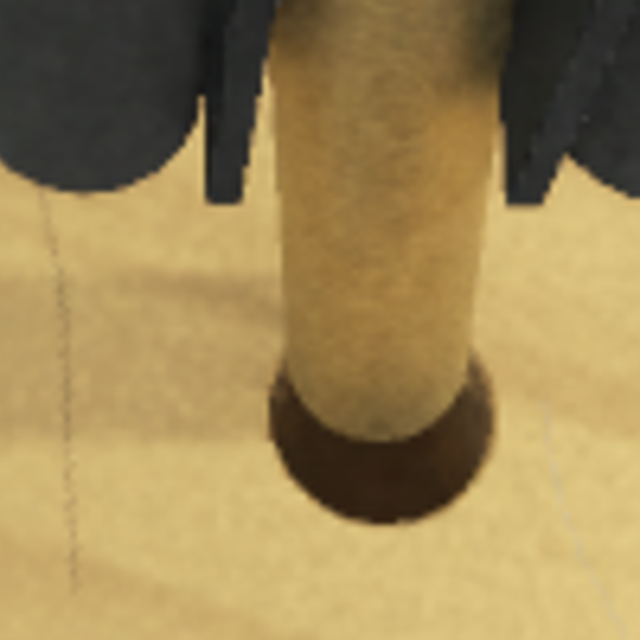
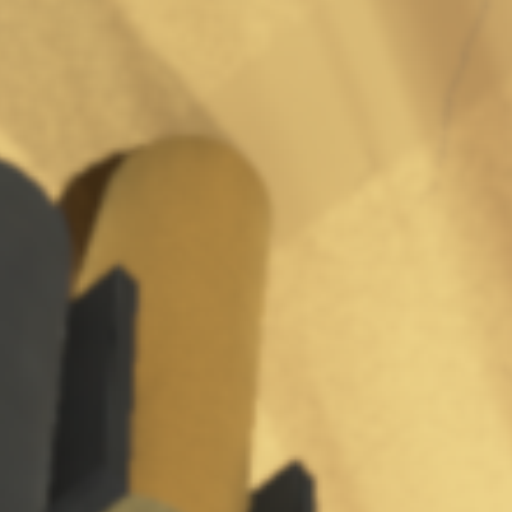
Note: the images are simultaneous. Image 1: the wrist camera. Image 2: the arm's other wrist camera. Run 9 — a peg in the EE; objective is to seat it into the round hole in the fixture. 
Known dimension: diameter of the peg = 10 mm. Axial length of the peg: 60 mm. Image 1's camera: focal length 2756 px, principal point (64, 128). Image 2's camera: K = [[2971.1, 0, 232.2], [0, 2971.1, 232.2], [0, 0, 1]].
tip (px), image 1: (376, 354)
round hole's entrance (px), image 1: (380, 413)
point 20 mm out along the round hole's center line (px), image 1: (409, 297)
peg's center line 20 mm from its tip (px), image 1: (381, 227)
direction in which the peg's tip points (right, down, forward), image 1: [0.09, 0.39, 0.92]
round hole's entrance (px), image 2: (147, 250)
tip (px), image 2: (187, 216)
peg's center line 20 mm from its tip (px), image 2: (168, 315)
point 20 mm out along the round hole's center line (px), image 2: (134, 370)
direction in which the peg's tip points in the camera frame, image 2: [0.03, -0.26, 0.96]
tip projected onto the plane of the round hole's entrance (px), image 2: (187, 214)
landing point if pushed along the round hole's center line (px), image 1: (376, 357)

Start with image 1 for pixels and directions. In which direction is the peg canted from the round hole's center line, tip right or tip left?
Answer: right

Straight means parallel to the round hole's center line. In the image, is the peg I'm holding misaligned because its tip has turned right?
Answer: Yes

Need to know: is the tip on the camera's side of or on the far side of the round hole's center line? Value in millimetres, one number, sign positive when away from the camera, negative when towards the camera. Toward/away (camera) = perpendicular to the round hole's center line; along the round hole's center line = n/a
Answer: 3.1

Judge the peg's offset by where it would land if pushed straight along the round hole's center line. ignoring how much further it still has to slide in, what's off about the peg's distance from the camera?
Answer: it's too far

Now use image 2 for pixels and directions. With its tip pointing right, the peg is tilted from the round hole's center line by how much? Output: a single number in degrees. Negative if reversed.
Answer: 2
